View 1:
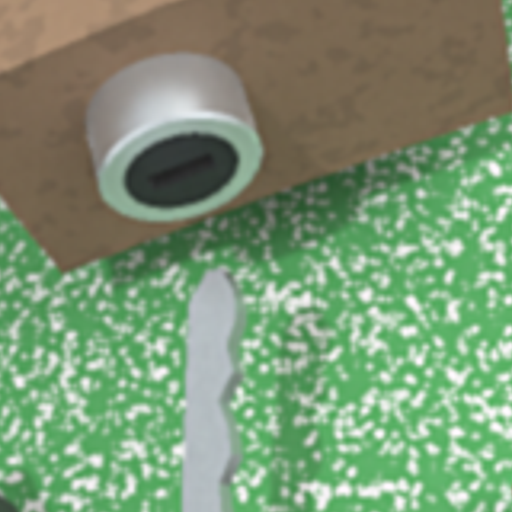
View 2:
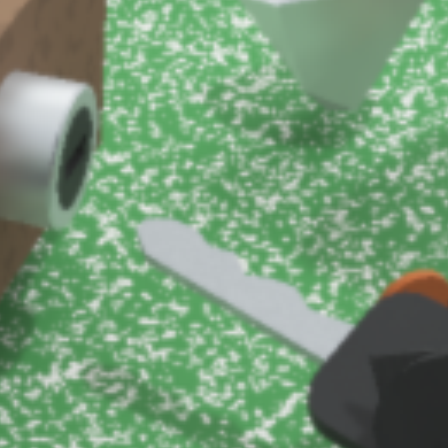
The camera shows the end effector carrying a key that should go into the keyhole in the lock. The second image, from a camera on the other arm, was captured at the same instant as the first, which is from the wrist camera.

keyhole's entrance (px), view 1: (181,171)
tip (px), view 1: (219,273)
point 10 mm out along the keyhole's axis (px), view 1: (202,247)
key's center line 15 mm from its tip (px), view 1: (214,410)
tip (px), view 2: (141,228)
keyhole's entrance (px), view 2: (75,158)
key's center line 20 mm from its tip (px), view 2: (280,309)
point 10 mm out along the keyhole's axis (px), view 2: (156,174)
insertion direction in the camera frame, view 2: [-0.93, -0.23, 0.27]
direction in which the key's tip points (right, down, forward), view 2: [-0.77, -0.52, 0.38]
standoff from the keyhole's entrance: 8.6 mm
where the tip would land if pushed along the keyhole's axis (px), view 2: (73,213)
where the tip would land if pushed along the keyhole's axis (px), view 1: (202,210)

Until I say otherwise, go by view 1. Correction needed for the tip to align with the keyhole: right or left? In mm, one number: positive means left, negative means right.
1.0

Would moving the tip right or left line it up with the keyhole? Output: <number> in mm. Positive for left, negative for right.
1.0

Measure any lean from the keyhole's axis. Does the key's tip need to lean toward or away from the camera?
It needs to lean away from the camera.

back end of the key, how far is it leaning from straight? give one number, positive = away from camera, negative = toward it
+11.3°

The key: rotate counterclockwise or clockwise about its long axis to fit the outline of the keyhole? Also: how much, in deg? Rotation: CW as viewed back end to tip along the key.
21.1° clockwise

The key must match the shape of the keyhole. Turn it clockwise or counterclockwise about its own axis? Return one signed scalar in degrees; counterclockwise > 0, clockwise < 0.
-21.1

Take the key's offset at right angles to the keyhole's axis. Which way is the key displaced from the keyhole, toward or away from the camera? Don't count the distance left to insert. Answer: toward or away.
away

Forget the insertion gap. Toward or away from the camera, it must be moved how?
Toward the camera

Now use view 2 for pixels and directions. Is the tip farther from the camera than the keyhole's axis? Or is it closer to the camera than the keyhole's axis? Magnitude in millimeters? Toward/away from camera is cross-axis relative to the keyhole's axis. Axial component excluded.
4.2 mm farther
